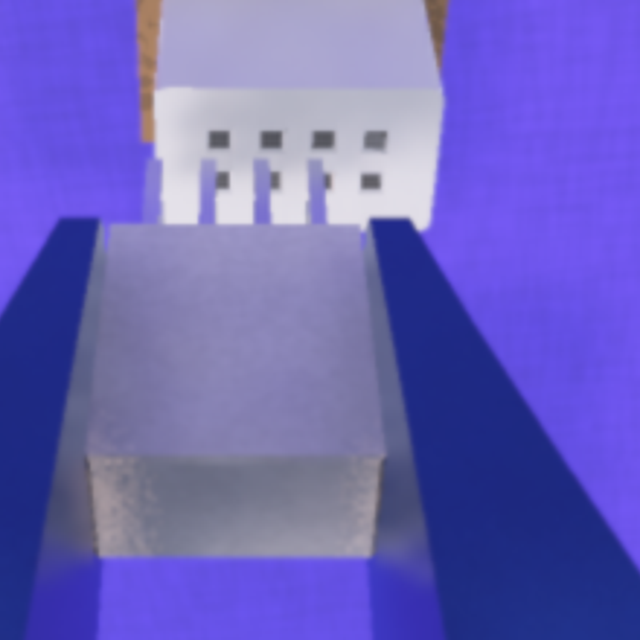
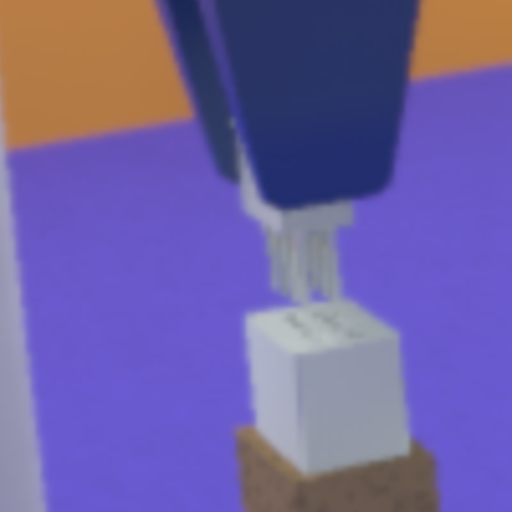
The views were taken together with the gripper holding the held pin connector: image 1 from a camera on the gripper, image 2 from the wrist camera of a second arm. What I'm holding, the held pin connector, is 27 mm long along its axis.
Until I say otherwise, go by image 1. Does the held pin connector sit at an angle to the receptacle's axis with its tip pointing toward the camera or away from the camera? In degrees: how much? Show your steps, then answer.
If it were straight, the held pin connector would be seen about 38° from end-on
It's seen about 38° from end-on
Its tail end leans 38 - 38 = 0°
Answer: 0°
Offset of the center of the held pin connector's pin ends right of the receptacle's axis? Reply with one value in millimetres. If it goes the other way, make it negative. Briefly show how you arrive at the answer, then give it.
Tip at [234, 186], receptacle at [296, 162]
Gap along the axis ≈ 2.5 mm
Pushed straight in, it lands at [234, 163]
Its miss has a component of 61.5 px left
Scale that way ≈ 14.67 px/mm
Offset = 61.5 / 14.67 = 4.2 mm
Answer: -4.2
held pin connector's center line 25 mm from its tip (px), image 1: [234, 477]
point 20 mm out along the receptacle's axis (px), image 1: [308, 373]
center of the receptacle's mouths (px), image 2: [320, 325]
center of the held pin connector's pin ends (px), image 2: [305, 295]
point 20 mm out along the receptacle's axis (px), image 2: [302, 146]
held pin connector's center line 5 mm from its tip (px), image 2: [301, 251]
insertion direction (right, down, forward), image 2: [0.07, 0.97, 0.22]
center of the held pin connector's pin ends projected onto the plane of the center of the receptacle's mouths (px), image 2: [308, 317]
